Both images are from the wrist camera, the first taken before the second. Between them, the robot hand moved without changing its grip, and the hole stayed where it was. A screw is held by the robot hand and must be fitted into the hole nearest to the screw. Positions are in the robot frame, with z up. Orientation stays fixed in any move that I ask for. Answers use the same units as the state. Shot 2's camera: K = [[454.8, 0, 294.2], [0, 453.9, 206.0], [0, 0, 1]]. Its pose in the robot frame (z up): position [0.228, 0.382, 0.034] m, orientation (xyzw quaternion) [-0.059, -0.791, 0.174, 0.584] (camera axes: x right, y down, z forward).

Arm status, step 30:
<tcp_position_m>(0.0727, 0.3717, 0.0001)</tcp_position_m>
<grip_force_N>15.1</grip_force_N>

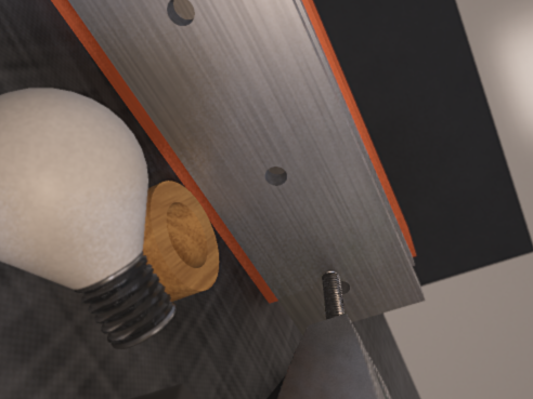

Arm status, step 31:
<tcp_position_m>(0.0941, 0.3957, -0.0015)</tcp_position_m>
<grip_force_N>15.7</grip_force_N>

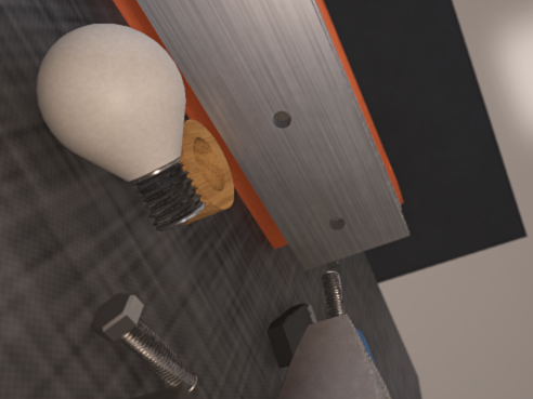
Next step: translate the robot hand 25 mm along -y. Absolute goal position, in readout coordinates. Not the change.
(0.0941, 0.3707, -0.0015)
